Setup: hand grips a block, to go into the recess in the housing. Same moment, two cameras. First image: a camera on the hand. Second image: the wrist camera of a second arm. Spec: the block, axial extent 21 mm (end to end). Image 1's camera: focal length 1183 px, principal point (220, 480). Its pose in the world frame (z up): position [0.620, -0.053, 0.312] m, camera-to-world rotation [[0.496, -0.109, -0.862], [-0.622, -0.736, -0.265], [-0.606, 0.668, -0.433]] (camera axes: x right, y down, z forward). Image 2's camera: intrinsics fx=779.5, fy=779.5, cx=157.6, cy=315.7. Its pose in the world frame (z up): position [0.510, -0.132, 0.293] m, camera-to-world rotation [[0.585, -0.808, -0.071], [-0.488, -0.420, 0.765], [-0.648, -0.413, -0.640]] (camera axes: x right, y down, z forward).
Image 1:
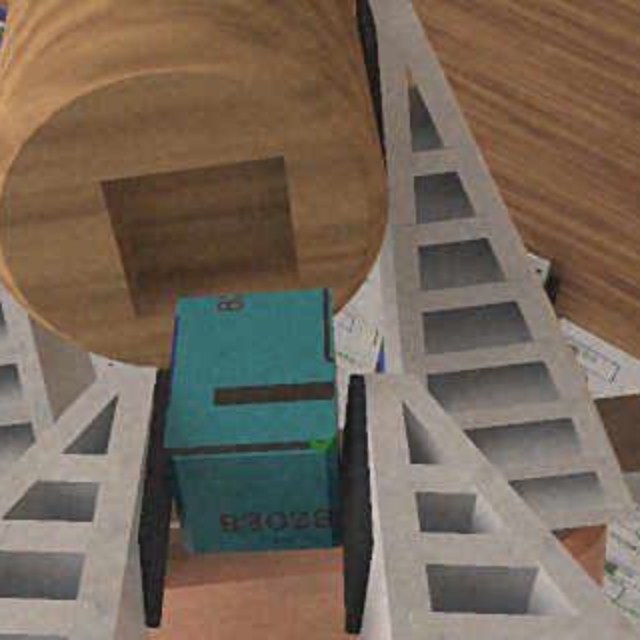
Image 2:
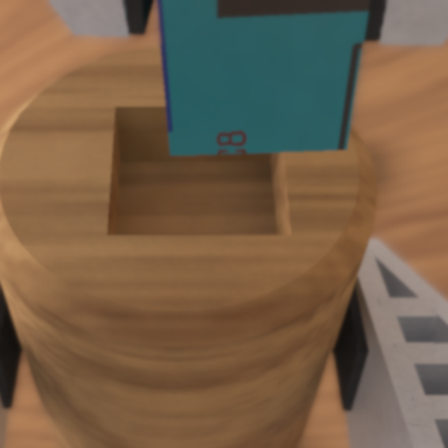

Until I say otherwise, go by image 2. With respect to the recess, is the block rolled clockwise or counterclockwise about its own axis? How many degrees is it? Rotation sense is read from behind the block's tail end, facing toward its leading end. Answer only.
clockwise, 1 degree
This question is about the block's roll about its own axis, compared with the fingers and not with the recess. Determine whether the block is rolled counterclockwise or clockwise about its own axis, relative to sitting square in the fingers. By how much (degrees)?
counterclockwise, 7 degrees
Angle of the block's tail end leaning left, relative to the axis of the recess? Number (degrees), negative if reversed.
4
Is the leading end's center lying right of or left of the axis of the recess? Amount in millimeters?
right, 5 mm
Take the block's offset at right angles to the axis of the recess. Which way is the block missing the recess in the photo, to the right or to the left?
It's missing it to the right.
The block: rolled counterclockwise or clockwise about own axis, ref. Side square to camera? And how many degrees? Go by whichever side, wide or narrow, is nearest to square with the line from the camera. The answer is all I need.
counterclockwise, 3 degrees
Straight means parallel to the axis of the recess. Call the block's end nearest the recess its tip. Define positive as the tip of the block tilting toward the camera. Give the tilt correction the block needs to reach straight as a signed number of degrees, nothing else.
-2
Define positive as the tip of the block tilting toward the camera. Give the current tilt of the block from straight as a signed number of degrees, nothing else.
2
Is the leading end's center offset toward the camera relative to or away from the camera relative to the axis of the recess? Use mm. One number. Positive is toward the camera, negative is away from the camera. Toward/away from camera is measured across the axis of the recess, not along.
3
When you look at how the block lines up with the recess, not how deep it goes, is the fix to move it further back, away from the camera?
Yes
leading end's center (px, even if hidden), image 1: (261, 345)
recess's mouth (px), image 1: (205, 242)
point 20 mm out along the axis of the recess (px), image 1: (209, 383)
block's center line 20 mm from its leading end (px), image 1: (256, 500)
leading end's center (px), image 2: (254, 104)
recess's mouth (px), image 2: (197, 167)
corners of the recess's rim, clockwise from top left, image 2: (115, 107), (278, 106), (291, 235), (106, 235)
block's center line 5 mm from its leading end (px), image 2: (256, 55)
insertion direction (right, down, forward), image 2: [0.02, 0.54, 0.84]
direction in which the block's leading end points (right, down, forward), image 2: [0.08, 0.58, 0.81]
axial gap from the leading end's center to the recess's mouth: 12 mm
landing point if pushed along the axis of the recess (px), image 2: (244, 195)
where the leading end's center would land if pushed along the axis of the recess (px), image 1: (255, 265)
